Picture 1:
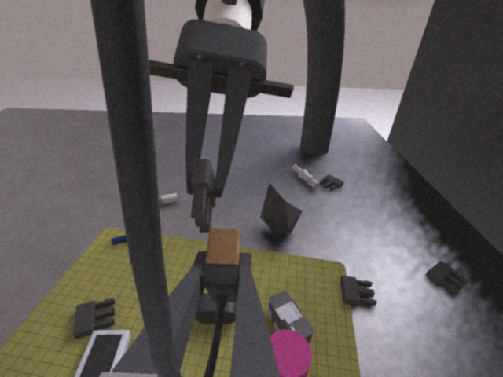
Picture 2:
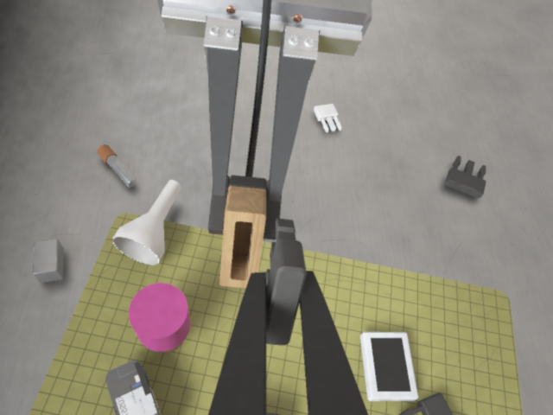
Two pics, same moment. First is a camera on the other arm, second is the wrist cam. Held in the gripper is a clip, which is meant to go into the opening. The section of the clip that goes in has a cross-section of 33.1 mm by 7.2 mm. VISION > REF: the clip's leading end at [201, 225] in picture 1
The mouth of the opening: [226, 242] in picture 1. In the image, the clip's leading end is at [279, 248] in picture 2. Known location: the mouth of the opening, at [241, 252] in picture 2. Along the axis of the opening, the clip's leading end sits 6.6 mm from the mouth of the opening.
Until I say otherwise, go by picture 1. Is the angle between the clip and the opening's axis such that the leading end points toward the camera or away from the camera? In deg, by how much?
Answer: away, 3.6 deg
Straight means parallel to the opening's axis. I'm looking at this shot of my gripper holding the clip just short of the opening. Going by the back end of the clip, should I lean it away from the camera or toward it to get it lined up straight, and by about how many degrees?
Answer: Away from the camera, 3.6°
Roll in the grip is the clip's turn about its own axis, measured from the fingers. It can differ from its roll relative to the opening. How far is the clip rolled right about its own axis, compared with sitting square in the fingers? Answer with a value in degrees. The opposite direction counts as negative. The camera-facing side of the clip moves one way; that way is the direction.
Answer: -11.4
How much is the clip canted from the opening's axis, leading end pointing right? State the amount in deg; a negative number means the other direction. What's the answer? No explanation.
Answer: +1.8
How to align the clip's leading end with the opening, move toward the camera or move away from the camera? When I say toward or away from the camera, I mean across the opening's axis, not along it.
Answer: away
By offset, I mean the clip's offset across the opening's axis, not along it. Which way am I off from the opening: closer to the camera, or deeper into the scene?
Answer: Closer to the camera.
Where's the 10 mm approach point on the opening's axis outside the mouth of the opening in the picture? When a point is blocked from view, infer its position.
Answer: [227, 227]
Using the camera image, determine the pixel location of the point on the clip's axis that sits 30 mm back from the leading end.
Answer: [205, 183]
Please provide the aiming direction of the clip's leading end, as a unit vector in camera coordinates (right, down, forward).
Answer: [-0.02, 0.88, -0.47]
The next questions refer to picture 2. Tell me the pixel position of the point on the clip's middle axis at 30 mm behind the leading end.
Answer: [282, 294]
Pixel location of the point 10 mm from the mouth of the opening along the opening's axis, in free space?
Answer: [240, 266]
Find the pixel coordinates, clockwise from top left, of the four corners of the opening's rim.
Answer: [235, 220], [254, 222], [247, 280], [229, 279]
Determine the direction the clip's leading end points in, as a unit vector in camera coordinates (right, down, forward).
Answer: [-0.03, -0.50, 0.86]
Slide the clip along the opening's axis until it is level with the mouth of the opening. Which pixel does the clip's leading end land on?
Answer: [278, 238]
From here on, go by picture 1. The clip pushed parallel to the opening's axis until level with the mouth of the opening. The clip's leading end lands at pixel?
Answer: [199, 235]
